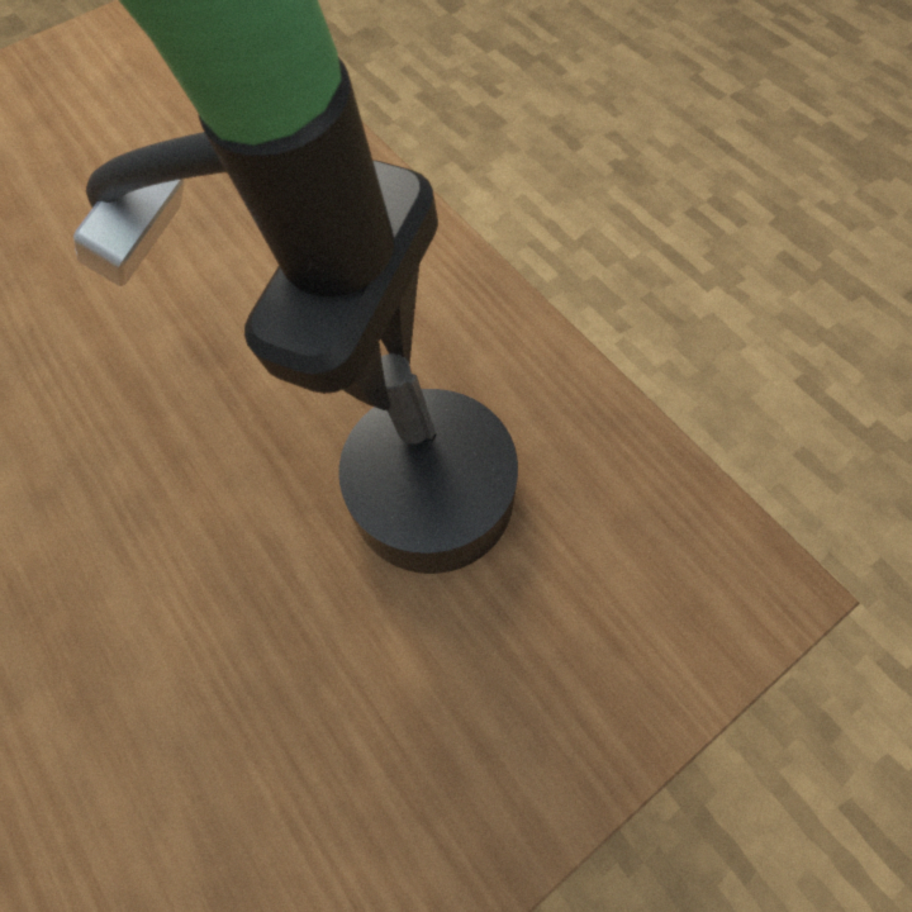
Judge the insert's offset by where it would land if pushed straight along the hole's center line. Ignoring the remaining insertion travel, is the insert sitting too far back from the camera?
No.
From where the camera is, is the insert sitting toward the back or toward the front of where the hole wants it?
front
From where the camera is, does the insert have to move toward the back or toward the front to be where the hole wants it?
back
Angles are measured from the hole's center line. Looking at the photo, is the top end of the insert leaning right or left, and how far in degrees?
Left, 5.1°
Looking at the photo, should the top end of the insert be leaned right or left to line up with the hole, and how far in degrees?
Right, 5.1°
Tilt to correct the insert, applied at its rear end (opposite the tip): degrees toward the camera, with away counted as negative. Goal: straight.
-3.3°
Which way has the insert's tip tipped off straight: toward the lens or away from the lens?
Away from the lens, by 3.3°.
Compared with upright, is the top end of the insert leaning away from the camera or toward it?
toward
